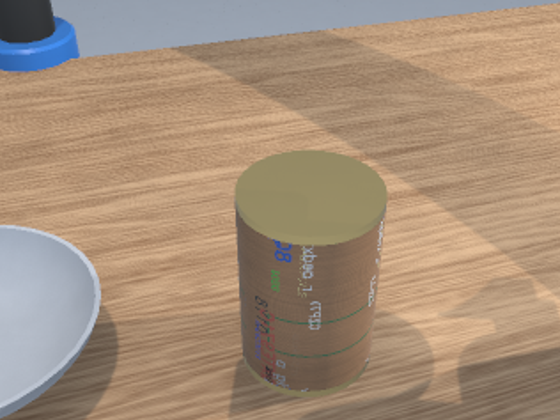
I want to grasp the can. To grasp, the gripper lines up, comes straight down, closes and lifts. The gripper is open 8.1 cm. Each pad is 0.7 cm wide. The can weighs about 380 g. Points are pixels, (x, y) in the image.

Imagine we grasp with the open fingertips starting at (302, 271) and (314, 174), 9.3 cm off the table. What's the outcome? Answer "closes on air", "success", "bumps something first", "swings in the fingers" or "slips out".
success
